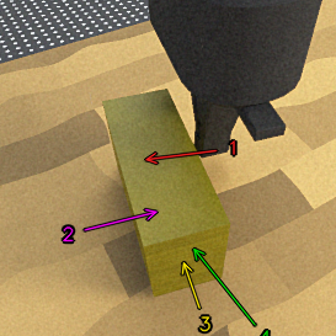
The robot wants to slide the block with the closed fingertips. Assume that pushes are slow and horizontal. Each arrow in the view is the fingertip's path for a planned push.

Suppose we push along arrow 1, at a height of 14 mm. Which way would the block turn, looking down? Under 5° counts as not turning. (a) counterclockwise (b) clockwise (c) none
a

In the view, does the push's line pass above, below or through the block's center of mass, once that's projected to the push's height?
Above it

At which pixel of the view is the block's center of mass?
(160, 187)

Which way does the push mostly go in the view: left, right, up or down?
left

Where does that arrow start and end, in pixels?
From (216, 150) to (146, 159)
